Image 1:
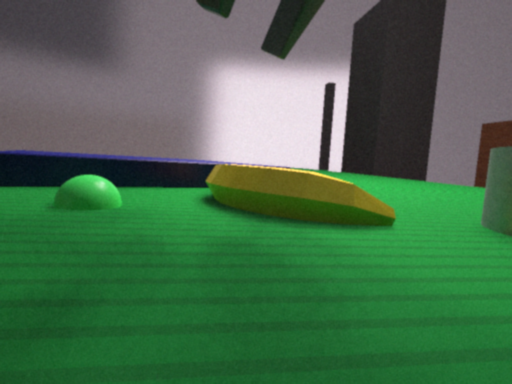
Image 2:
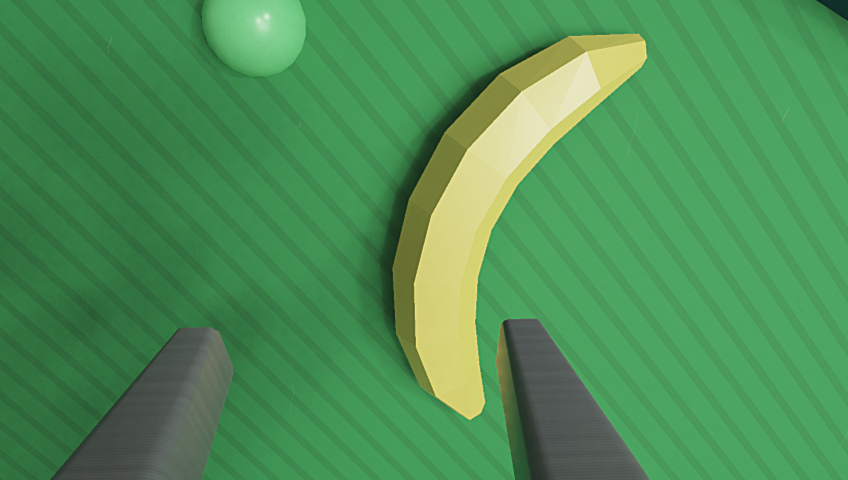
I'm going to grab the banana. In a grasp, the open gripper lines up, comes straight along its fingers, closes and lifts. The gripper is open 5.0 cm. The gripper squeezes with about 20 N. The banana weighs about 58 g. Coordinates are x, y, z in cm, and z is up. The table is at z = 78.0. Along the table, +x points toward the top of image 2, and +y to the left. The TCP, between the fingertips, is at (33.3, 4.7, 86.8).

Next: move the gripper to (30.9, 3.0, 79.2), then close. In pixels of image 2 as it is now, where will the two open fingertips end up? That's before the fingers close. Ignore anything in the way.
(363, 306) and (511, 303)

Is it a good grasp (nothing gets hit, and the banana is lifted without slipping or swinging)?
Yes.
